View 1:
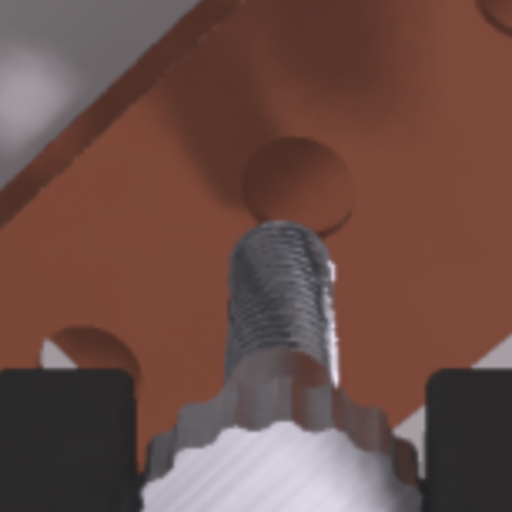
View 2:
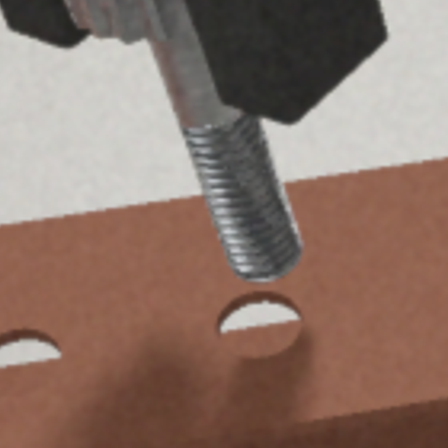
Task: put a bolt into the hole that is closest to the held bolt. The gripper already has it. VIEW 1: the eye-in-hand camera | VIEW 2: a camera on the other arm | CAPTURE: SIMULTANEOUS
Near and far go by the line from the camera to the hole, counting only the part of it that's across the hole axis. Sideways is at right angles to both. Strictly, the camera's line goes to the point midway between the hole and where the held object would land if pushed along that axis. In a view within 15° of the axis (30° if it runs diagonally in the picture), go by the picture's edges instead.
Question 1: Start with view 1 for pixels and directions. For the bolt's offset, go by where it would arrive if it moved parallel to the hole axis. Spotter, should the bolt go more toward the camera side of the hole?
Yes
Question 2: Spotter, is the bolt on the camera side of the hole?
No
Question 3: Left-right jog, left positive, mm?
1.1 mm
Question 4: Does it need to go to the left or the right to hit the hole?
left
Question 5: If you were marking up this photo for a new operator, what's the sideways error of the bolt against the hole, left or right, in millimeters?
Right, 1.1 mm
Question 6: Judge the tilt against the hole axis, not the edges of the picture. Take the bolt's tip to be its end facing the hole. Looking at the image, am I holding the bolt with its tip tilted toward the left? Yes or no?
Yes
